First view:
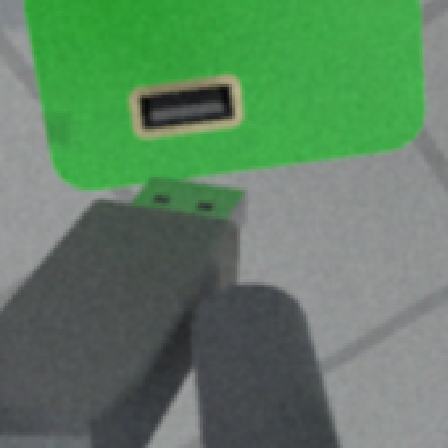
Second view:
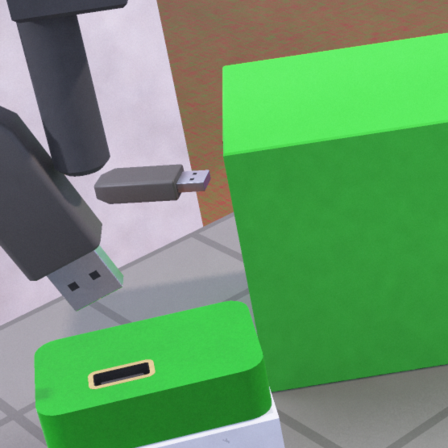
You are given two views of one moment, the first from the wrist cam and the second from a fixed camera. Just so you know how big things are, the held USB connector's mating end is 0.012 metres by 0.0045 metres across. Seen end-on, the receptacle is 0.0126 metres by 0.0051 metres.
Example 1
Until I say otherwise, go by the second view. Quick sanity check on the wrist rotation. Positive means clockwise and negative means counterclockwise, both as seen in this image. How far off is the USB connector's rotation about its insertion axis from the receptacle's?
8°
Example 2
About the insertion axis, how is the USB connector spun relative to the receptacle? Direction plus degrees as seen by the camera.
CW 8°
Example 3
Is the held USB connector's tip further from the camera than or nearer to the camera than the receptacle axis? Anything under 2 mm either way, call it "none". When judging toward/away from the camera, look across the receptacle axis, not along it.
Nearer
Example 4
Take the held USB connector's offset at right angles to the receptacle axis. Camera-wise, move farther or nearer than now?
Farther
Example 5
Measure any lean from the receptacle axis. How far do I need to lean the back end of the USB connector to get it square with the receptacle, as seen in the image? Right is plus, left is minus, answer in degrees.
22°
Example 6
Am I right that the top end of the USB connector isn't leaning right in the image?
Yes
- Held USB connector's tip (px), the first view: [198, 198]
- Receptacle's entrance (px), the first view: [186, 107]
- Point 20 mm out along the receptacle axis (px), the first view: [194, 164]
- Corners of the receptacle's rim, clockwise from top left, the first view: [137, 95], [231, 82], [235, 118], [142, 131]
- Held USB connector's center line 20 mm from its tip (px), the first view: [140, 280]
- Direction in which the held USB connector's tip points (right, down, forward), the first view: [0.37, -0.46, 0.80]
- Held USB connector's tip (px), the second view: [100, 294]
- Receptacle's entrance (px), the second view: [121, 374]
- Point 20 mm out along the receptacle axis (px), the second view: [102, 298]
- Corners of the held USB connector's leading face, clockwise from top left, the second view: [77, 300], [124, 275], [123, 287], [75, 312]
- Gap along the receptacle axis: 22.9 mm
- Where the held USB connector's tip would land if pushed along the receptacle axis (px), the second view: [122, 381]
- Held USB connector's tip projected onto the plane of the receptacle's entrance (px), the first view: [189, 129]
